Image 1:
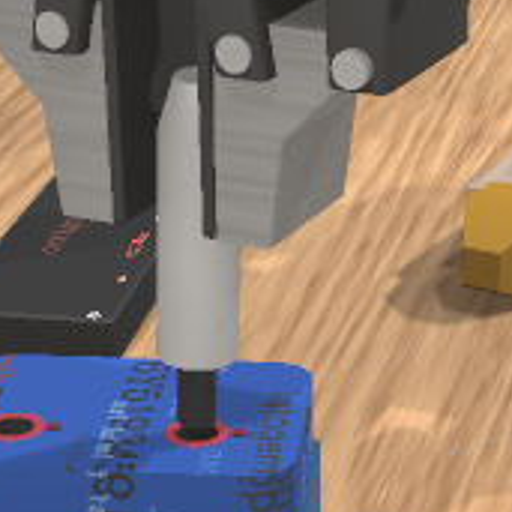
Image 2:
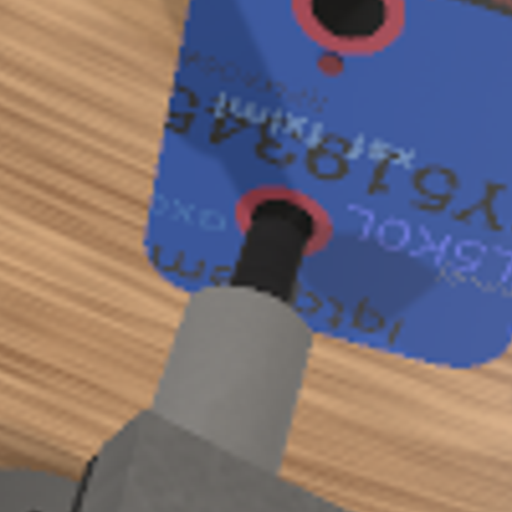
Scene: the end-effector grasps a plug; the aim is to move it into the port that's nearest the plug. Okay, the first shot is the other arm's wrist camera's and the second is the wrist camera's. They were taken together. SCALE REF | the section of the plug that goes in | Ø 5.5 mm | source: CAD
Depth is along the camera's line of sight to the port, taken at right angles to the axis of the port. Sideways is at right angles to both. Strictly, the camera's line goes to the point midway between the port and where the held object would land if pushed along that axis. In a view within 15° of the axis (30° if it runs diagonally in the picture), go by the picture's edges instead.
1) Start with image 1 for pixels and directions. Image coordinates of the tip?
x=196, y=424
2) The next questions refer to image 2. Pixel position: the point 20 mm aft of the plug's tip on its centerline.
x=221, y=414
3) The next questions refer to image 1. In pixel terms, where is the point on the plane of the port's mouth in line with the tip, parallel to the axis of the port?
x=196, y=433
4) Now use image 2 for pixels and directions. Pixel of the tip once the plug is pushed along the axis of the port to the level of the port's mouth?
x=281, y=221
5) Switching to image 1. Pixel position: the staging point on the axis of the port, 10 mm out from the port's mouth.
x=194, y=366
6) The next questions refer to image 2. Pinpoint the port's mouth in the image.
x=283, y=222
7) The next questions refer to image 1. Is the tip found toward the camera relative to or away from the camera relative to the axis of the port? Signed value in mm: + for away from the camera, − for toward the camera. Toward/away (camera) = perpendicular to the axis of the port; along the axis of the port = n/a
-0.2
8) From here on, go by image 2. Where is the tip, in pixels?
x=278, y=231
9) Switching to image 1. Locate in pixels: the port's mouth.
x=197, y=432
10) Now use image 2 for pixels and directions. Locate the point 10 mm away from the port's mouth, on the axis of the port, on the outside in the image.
x=260, y=304
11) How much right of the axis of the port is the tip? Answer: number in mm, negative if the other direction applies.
-0.2
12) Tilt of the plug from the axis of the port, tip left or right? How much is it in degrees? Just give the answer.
Right, 2°
